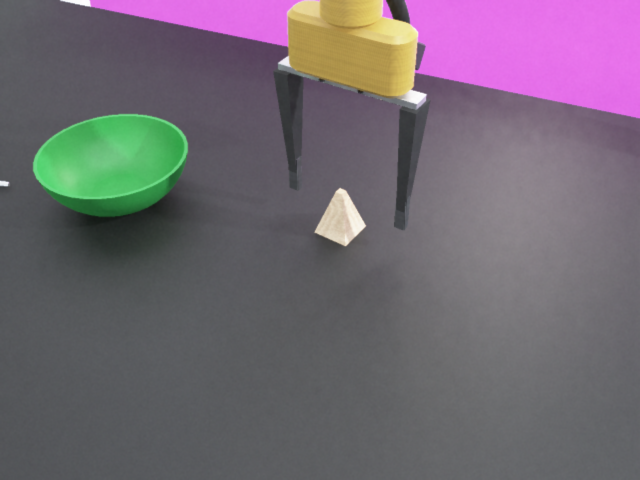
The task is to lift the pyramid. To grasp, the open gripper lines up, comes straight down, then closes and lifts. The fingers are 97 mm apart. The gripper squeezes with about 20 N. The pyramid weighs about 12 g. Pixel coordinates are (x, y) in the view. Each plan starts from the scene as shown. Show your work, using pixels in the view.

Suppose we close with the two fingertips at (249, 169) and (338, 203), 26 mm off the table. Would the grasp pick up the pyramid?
Way in: a finger hits the pyramid at (337, 191).
Answer: No.

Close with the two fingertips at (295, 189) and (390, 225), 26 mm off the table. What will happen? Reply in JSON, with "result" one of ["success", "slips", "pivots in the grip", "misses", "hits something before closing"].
Way in: clear.
The fingers overlap it by 16 mm from their tips.
Width at the pads: 15 mm
Once gripped, the pads press on it about 20° from head-on.
Weight: about 12 g
Center of mass: (340, 218), 1 mm horizontally from the middle of where it's gripped
The pads can hold that.
Answer: {"result": "success"}

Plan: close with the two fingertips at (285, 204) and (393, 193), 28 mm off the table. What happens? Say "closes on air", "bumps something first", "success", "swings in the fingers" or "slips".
Way in: clear.
The fingers overlap it by 8 mm from their tips.
They meet a corner or a slope.
That's too steep for friction to hold.
Answer: slips

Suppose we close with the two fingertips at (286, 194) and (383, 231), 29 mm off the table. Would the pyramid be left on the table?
Way in: clear.
Between the pads: nothing. They close 4 mm to the side of it.
Answer: Yes

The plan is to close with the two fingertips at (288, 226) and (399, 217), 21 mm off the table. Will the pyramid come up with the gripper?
Way in: clear.
The fingers overlap it by 1 mm from their tips.
They only catch its edge, so the first finger pushes it aside.
Answer: No.
